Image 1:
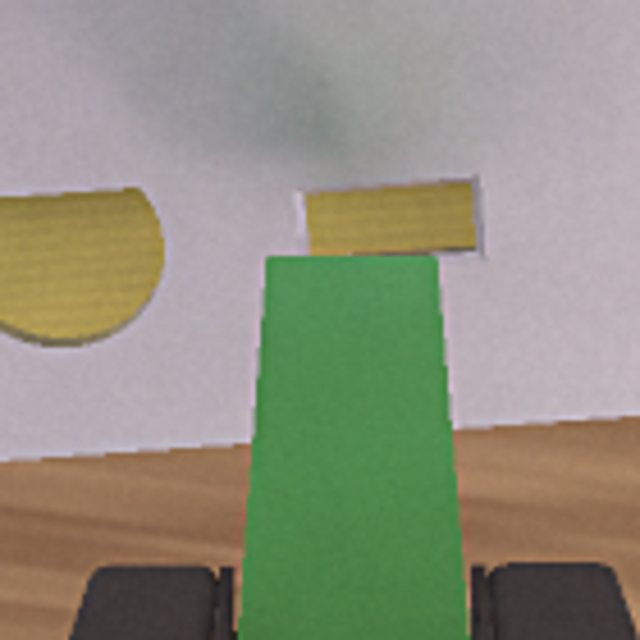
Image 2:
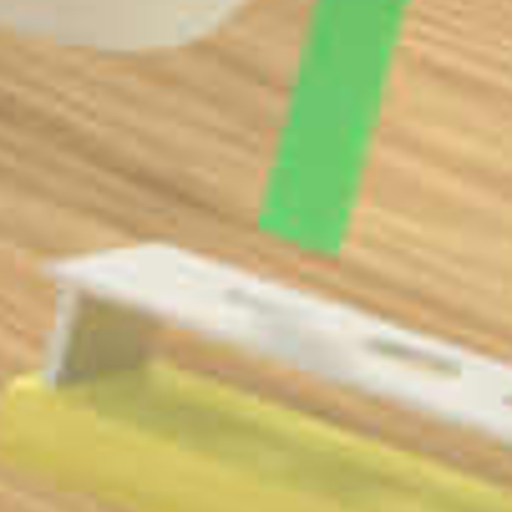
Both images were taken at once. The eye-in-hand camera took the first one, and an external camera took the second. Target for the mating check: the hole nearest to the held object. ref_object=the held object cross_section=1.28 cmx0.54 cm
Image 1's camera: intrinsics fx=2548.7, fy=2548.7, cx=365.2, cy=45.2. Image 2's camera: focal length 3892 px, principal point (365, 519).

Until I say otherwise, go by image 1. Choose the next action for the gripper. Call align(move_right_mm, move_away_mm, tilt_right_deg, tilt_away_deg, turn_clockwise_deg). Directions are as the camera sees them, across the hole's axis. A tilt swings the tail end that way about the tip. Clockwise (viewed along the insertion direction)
align(3.1, -0.1, 0, 0, -4)
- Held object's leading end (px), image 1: (352, 289)
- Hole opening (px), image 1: (390, 226)
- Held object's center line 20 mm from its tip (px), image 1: (352, 409)
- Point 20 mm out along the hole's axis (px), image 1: (395, 333)
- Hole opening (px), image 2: (262, 305)
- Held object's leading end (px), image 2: (298, 240)
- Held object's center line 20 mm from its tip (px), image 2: (330, 119)
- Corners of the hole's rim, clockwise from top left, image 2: (218, 293), (233, 290), (306, 316), (292, 320)
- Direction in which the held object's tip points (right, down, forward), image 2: [-0.26, 0.93, 0.26]
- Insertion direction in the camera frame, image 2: [-0.26, 0.93, 0.26]
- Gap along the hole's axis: 12 mm
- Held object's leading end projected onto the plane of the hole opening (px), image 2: (279, 311)
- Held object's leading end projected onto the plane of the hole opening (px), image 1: (351, 228)
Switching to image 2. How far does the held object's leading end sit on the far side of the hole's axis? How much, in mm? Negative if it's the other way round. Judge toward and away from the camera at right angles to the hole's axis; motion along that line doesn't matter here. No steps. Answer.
-1
